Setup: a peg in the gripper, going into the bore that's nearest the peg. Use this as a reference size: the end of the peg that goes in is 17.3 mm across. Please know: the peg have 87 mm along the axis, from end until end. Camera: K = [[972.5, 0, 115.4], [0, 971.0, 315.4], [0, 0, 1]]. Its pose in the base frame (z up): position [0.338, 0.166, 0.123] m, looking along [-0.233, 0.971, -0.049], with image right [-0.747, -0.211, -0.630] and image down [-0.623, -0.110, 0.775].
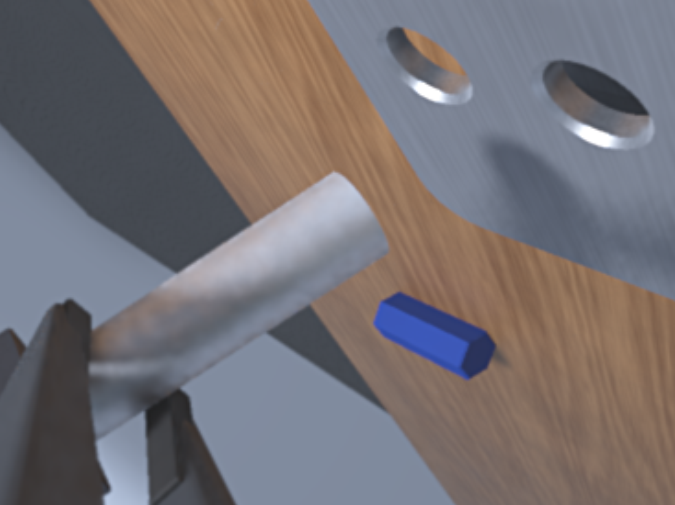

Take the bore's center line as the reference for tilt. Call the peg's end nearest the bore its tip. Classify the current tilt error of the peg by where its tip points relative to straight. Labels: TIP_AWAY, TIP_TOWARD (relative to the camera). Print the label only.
TIP_TOWARD

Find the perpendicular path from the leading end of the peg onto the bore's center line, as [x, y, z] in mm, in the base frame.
[6.5, 4.4, 0.0]

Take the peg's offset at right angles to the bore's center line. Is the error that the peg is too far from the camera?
No

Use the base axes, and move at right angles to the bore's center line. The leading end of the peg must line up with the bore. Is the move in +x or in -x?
+x

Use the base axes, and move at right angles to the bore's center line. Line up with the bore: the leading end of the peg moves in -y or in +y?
+y

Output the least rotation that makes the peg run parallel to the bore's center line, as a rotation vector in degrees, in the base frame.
[9, -16, 0]
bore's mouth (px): (423, 66)
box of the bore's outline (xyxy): [382, 31, 465, 99]
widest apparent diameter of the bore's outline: 98 px
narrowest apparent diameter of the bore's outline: 44 px
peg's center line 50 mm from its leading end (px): (123, 366)
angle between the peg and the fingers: 79.6°
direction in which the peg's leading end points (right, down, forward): [0.84, -0.55, -0.05]

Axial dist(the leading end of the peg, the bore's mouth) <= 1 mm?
no
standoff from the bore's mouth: 29 mm
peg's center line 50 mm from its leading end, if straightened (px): (182, 433)
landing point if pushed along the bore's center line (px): (460, 88)
